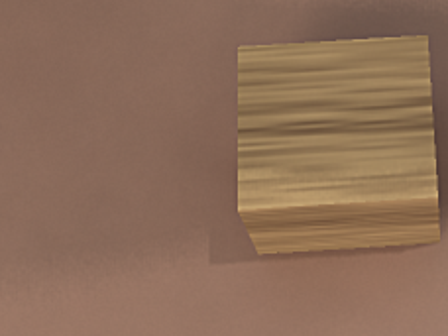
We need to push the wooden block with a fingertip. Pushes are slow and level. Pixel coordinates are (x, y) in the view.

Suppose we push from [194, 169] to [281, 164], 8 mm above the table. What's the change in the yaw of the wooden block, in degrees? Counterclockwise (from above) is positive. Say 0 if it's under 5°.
0
